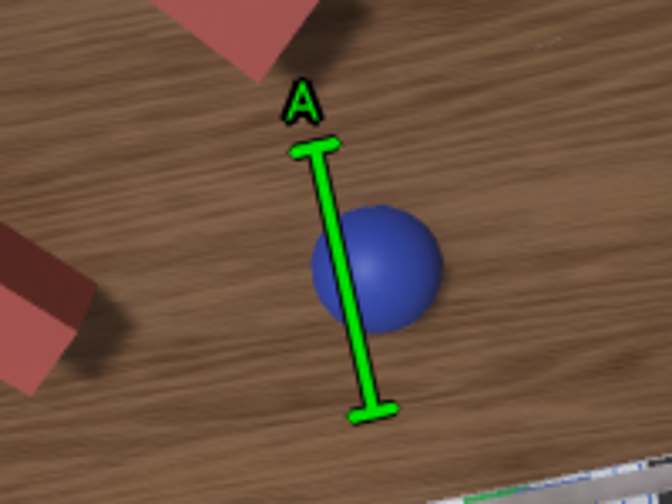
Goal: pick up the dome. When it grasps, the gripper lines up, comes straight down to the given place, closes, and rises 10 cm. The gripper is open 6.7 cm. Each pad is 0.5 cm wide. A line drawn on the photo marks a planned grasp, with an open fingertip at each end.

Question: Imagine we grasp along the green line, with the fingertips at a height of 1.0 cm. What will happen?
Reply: It slips out of the fingers as they lift.
